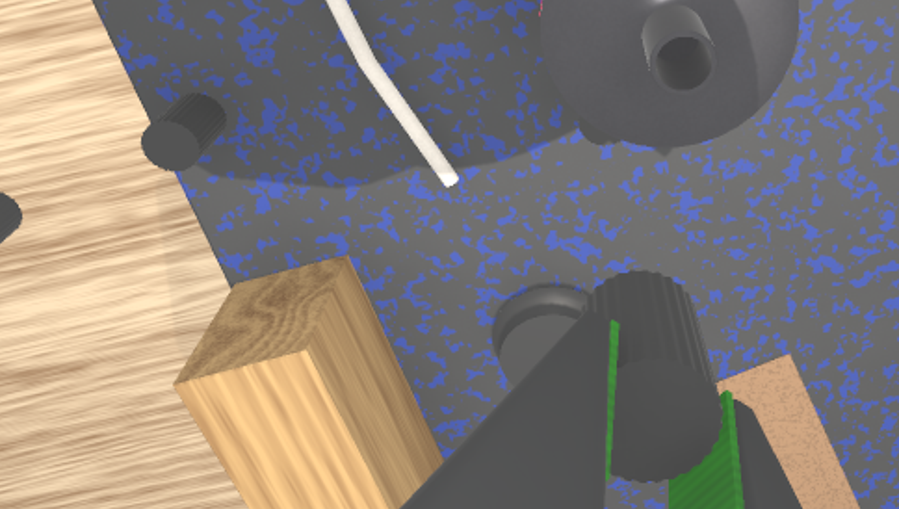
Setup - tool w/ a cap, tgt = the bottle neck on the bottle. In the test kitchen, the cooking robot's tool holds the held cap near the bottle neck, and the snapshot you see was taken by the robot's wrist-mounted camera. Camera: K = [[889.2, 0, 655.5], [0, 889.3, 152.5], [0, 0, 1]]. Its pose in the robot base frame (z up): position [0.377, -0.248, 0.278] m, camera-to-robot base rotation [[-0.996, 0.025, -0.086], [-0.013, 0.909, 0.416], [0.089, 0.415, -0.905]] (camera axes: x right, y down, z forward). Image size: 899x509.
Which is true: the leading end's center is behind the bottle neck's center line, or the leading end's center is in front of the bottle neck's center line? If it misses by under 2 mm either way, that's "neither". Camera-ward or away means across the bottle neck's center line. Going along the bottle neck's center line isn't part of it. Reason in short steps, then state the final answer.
Leading end at (638, 324), bottle neck at (683, 63)
Gap along the axis ≈ 41.5 mm
Pushed straight on, it lands at (622, 190)
Its miss has a component of 110.2 px away from the viewer
Scale that way ≈ 5.17 px/mm
Offset = 110.2 / 5.17 = 21.3 mm
=> Behind
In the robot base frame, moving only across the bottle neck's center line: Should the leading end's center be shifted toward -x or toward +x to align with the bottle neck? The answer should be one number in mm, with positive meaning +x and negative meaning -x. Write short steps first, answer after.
Move to the right ≈ 15.4 mm, along [-0.98, -0.21, 0.00]
Move away from the viewer ≈ -21.3 mm, along [-0.21, 0.98, 0.00]
x: 15.4 × -0.98 + -21.3 × -0.21 = -10.6 mm
=> -10.6
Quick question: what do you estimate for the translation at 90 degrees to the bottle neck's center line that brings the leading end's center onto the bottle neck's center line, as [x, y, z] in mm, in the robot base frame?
[-10.7, -24.0, 0.0]
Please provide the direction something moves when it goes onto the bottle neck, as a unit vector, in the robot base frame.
[0.00, 0.00, -1.00]
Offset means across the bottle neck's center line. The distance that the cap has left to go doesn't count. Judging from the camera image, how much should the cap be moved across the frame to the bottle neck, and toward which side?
15.4 mm toward the right
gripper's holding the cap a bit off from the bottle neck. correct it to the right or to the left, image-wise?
to the right
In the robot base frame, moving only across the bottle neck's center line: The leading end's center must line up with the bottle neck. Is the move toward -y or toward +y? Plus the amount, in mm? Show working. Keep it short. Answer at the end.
Move to the right ≈ 15.4 mm, along [-0.98, -0.21, 0.00]
Move away from the viewer ≈ -21.3 mm, along [-0.21, 0.98, 0.00]
y: 15.4 × -0.21 + -21.3 × 0.98 = -24.1 mm
=> 24.1 mm -y
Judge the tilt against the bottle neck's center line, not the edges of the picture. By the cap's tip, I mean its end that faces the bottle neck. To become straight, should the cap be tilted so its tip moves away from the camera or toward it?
It should be tilted so its tip moves toward the camera.
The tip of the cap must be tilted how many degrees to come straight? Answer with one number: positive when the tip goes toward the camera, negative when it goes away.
+7°
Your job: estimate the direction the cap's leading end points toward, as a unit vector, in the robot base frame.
[0.00, 0.12, -0.99]
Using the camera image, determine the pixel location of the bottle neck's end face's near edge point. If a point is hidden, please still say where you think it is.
(677, 31)
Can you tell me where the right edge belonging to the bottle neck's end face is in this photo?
(717, 56)
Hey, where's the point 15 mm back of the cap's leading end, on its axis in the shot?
(646, 382)
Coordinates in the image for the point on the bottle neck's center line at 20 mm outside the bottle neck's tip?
(699, 106)
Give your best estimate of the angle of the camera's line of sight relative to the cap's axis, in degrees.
29
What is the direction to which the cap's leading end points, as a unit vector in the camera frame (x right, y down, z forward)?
[-0.09, -0.30, 0.95]
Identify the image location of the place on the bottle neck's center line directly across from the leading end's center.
(721, 167)
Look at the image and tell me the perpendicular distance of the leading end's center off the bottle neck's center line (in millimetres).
26.3
